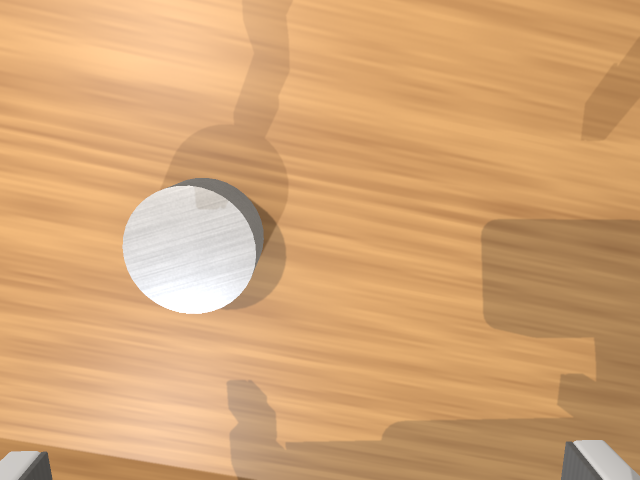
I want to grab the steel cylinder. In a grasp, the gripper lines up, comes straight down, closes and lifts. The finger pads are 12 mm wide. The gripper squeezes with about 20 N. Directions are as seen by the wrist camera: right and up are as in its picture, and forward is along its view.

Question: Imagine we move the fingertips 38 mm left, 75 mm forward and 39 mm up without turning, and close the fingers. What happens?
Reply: It's held firmly, and lifts cleanly.

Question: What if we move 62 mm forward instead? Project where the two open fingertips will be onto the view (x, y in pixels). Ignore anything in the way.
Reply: (156, 383) and (468, 377)

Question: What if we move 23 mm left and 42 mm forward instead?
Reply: (58, 404) and (415, 397)

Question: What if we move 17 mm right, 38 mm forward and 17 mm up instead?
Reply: (186, 351) and (551, 345)

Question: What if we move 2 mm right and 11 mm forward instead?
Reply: (89, 451) and (546, 442)

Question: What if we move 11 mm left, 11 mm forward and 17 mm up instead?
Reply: (32, 381) and (490, 372)
